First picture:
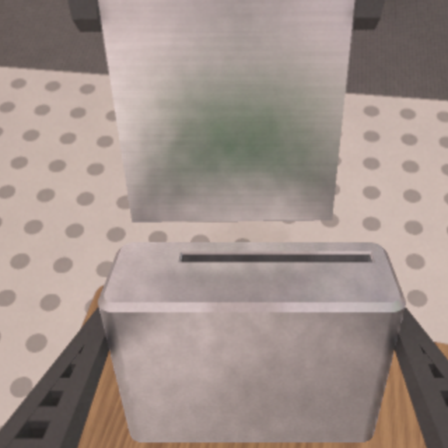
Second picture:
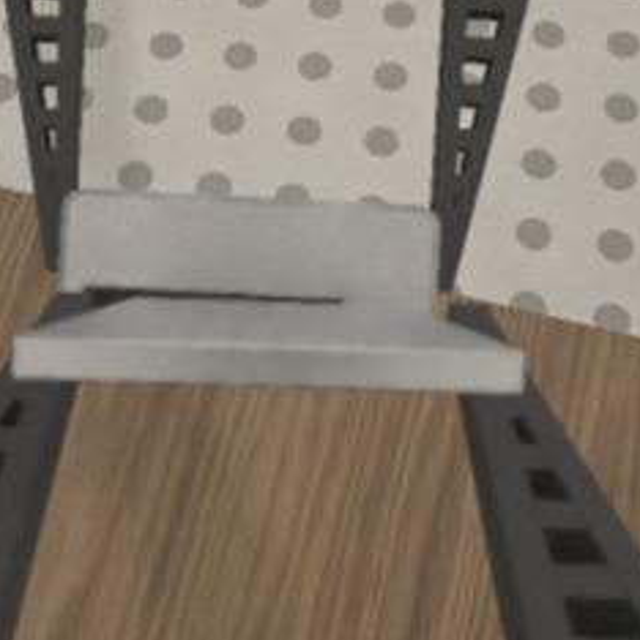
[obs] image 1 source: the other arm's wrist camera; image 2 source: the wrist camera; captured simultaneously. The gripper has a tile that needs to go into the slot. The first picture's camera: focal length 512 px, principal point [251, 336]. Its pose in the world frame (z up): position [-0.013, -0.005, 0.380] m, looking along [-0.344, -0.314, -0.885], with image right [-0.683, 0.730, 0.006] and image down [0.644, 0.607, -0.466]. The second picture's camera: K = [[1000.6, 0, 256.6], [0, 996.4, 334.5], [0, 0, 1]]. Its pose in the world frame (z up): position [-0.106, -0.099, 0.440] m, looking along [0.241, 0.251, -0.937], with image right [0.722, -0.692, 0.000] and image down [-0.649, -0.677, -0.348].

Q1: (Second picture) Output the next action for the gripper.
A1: Swing the tile's tail end 4° up in the image, pivoting on its tip. Move the tile 9.7 mm left and 1.4 mm up in the image. Then slide it straight in.
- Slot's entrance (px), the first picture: [276, 257]
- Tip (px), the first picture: [232, 218]
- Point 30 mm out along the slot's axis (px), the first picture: [281, 120]
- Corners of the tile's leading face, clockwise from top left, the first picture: [134, 216], [329, 214], [332, 221], [131, 222]
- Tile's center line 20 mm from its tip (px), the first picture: [230, 121]
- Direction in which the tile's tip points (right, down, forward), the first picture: [0.00, 0.80, 0.60]
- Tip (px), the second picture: [270, 313]
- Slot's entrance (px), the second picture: [212, 304]
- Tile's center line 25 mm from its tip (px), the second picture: [270, 324]
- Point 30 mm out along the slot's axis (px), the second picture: [199, 302]
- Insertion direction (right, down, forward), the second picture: [0.01, -0.02, 1.00]
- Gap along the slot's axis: 9.1 mm
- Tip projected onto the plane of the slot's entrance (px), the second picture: [270, 313]
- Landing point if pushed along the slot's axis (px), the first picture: [233, 254]
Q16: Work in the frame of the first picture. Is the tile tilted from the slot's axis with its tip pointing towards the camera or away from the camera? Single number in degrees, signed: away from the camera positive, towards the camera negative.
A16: -4
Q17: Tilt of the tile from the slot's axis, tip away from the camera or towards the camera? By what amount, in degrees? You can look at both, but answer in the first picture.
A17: 4° towards
